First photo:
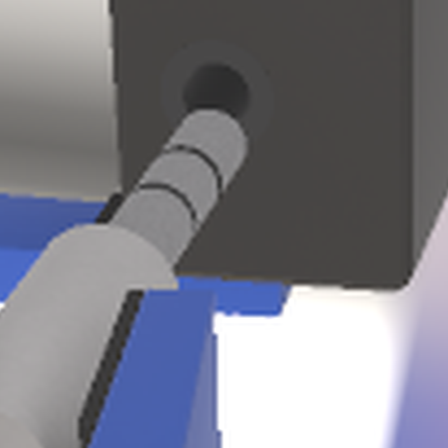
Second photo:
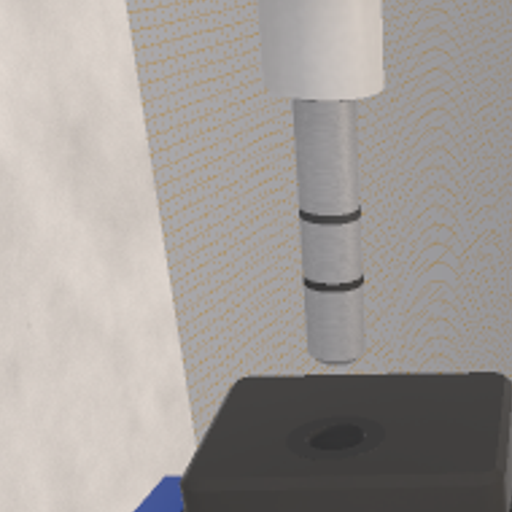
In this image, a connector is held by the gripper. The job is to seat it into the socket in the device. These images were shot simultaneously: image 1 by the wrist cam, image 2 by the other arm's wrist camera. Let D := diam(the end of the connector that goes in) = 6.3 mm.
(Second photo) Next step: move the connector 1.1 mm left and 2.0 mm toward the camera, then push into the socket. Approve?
No. Swing the connector's back end 3° left and 2° away from the camera, pivoting on its tip. Then make that move, and slide it straight in.
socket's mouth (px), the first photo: [216, 96]
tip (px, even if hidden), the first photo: [215, 137]
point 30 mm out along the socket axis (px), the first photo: [123, 216]
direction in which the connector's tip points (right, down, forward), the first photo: [0.17, -0.48, 0.86]
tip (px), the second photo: [337, 357]
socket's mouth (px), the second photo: [336, 437]
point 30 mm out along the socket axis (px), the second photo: [304, 175]
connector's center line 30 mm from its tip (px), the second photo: [323, 85]
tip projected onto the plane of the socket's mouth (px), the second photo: [345, 428]
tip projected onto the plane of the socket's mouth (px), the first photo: [239, 104]
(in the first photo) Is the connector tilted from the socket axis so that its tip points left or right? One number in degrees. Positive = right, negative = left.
2
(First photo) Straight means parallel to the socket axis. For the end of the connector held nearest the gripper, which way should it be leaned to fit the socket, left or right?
right
